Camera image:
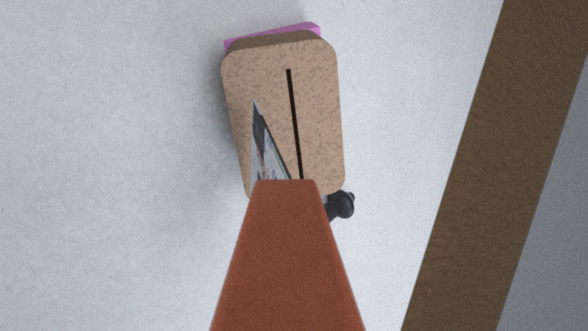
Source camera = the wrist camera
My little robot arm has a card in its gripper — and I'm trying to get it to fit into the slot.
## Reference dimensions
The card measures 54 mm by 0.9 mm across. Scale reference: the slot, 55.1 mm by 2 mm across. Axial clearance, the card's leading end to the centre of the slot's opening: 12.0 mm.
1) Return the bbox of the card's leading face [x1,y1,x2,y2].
[249, 102, 254, 216]
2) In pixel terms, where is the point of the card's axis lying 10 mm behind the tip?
(255, 174)
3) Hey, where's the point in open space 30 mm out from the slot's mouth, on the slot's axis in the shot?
(304, 161)
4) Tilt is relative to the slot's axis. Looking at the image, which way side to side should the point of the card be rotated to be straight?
Right
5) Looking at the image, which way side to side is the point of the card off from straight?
Left
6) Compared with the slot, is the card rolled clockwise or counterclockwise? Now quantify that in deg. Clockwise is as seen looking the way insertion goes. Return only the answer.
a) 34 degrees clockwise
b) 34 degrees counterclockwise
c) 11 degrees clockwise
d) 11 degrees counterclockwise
c
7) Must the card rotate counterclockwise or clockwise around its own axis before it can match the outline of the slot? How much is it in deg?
counterclockwise, 11 degrees
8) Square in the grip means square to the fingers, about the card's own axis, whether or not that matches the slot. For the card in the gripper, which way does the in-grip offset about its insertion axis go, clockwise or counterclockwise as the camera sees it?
clockwise
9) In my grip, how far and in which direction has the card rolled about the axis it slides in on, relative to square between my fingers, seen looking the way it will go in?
4° clockwise
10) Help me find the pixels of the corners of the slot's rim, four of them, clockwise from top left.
(285, 70), (290, 69), (305, 187), (300, 188)
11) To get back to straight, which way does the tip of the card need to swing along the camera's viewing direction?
Away from the camera
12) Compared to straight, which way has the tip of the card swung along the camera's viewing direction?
Toward the camera
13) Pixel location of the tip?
(251, 163)
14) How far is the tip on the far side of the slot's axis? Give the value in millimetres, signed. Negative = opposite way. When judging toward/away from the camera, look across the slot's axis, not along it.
5.7
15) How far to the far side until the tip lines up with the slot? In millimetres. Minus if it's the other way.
-5.7
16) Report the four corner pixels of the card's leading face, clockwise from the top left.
(252, 102), (254, 102), (251, 216), (249, 216)
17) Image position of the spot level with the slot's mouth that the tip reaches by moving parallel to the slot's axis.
(251, 151)
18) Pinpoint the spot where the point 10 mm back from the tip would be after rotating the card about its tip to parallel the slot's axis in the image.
(251, 174)
